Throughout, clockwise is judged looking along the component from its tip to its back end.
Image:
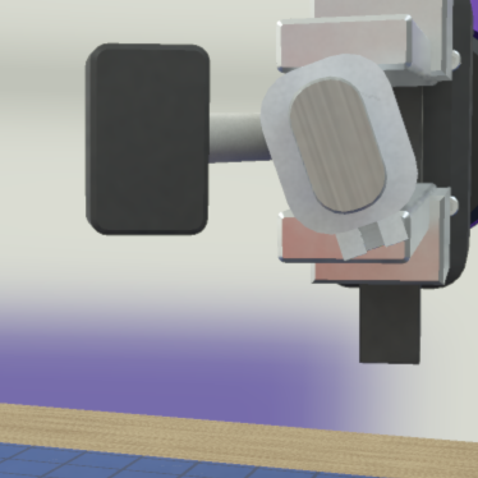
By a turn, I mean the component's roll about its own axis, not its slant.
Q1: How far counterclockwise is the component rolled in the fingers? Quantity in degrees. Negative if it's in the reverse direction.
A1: +19

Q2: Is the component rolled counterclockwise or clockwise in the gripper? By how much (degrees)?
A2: 19 degrees counterclockwise
